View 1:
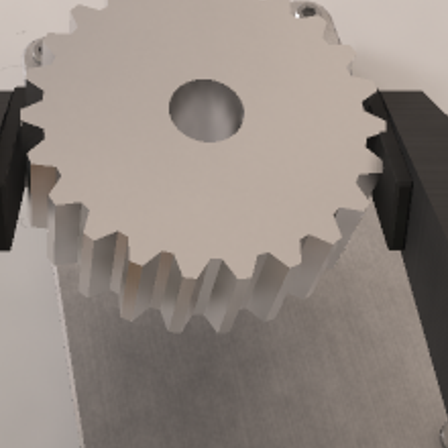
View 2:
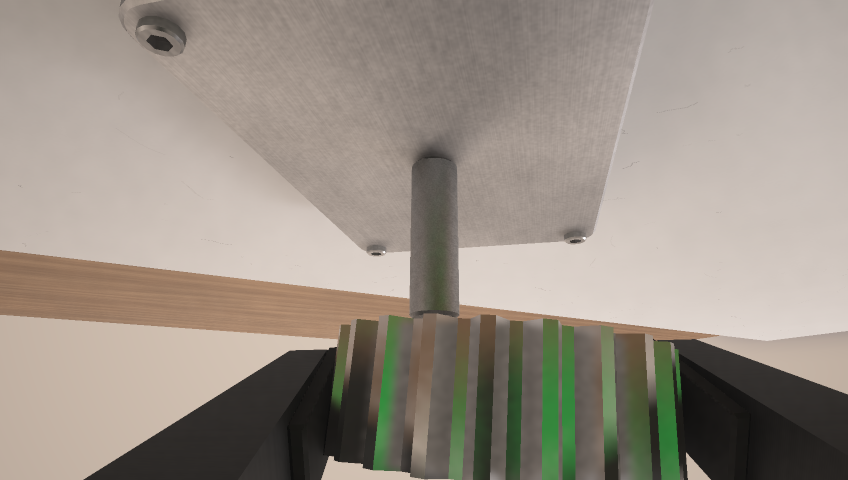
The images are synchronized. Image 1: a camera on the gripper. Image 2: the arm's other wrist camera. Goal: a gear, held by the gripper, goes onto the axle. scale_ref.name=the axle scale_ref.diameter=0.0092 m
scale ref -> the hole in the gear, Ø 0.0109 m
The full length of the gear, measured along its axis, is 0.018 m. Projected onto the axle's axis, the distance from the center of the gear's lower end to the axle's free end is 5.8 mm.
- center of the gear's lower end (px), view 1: [191, 174]
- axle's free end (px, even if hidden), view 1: [253, 149]
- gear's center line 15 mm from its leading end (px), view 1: [203, 122]
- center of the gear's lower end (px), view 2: [499, 344]
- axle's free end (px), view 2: [434, 318]
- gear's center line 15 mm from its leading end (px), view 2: [496, 442]
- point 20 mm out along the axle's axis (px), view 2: [434, 435]
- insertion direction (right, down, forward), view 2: [0.01, -0.94, 0.33]
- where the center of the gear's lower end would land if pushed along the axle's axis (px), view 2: [498, 309]
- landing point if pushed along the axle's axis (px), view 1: [189, 192]

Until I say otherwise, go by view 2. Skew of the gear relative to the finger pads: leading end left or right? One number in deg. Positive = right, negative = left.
6

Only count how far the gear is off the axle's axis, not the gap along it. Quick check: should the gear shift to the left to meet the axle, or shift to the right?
It should shift to the left.

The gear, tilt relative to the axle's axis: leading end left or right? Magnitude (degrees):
right, 4°

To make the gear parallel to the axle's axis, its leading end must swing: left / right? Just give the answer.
left

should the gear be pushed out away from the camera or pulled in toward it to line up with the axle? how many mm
pushed out away from the camera, 7.6 mm

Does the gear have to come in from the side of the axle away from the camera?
No

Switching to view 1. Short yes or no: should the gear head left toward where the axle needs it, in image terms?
No

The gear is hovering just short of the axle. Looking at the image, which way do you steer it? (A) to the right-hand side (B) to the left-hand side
A

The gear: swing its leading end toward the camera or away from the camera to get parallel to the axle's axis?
away

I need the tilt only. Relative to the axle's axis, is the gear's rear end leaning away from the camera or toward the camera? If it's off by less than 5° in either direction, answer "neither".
neither
